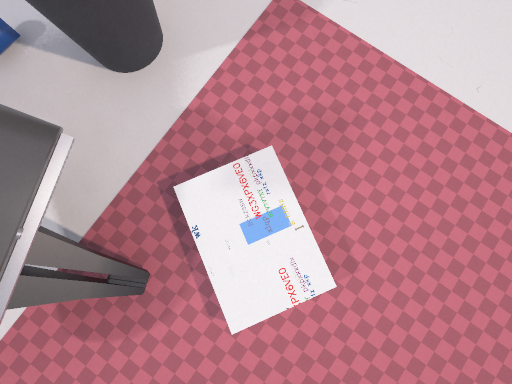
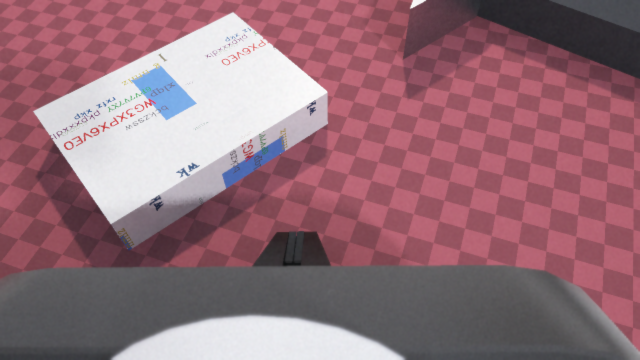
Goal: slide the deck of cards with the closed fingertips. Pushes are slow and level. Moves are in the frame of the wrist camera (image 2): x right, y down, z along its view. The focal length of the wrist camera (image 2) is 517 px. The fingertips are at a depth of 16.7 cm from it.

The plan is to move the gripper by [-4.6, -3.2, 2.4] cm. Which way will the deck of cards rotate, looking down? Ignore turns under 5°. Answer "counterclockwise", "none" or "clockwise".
clockwise
